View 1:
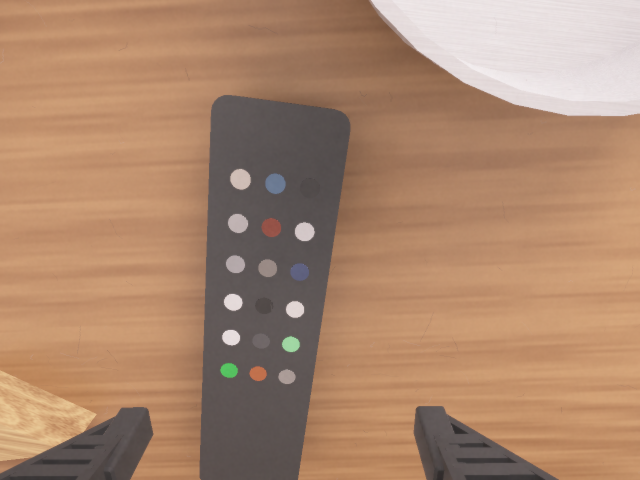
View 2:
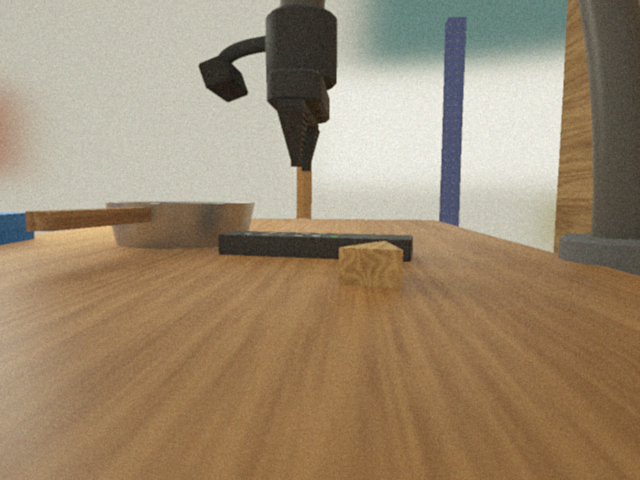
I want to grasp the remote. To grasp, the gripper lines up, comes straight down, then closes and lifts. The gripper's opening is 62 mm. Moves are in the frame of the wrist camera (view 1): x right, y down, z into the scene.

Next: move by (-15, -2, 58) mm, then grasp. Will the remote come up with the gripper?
No

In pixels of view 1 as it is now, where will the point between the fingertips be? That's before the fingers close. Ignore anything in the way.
(259, 343)

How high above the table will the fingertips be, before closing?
22 mm

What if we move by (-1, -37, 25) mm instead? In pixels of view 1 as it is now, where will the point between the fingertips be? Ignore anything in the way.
(287, 257)

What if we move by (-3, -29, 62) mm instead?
(290, 275)
